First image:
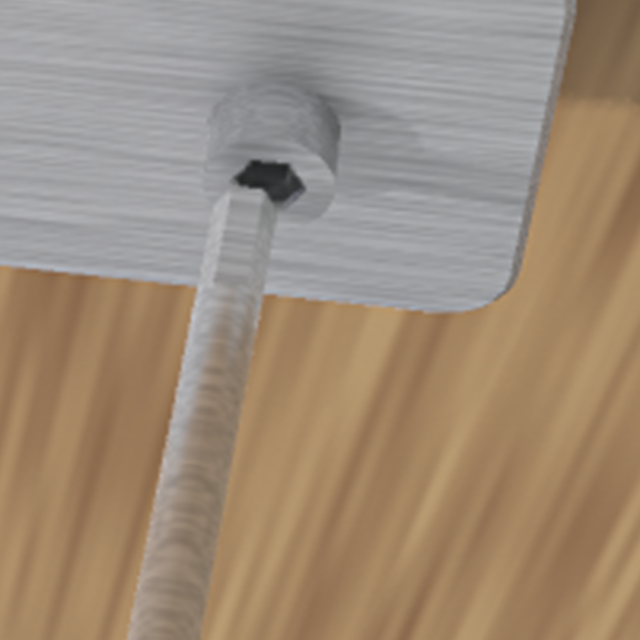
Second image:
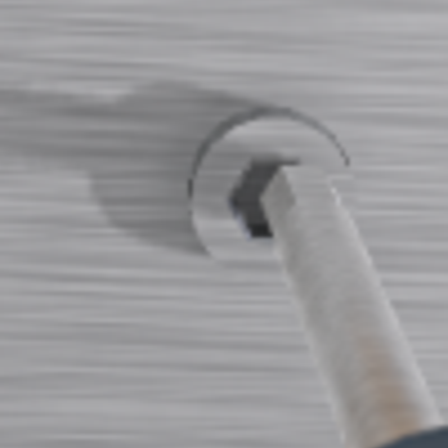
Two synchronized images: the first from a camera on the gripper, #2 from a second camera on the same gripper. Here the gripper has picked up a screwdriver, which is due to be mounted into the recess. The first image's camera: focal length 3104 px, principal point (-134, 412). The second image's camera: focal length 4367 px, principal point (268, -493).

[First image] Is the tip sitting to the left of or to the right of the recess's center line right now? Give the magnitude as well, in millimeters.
1 mm left
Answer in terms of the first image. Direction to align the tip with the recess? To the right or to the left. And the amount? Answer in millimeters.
1 mm right
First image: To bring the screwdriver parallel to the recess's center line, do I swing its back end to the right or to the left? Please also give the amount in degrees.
3° right
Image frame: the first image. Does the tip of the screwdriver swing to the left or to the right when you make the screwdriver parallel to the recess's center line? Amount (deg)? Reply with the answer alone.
3° left
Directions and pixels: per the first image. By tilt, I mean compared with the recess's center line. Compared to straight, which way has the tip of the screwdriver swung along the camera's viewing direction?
Away from the camera
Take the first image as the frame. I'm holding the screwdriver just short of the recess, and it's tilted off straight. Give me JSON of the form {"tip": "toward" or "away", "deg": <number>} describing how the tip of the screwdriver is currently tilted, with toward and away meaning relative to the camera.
{"tip": "away", "deg": 4}
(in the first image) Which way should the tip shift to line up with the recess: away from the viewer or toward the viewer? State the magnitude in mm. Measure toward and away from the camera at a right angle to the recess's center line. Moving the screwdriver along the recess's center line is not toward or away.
0 mm
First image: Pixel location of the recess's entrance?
(268, 185)
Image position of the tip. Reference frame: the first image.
(246, 205)
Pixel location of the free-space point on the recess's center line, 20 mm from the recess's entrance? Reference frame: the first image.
(243, 413)
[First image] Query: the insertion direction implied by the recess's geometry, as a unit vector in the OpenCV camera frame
[0.16, -0.77, 0.62]
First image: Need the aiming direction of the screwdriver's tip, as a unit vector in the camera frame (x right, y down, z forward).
[0.21, -0.71, 0.67]
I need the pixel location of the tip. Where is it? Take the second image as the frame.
(299, 198)
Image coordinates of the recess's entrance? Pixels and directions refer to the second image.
(273, 201)
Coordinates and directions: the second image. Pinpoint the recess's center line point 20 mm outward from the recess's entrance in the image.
(287, 256)
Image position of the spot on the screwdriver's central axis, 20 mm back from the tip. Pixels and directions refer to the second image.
(334, 285)
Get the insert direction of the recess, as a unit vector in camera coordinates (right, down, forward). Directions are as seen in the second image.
[-0.03, 0.02, 1.00]
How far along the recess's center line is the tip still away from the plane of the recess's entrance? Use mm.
2 mm
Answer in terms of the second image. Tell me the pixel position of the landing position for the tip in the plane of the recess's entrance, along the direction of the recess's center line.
(298, 194)
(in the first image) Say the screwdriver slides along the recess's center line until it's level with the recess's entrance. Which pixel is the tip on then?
(248, 187)
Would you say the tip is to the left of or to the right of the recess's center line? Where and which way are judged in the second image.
Right
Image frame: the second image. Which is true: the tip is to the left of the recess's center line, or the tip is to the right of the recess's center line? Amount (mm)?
1 mm right
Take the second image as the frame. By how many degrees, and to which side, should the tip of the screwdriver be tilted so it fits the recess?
3° to the right
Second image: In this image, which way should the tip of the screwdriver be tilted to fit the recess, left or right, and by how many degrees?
Right, 3 degrees
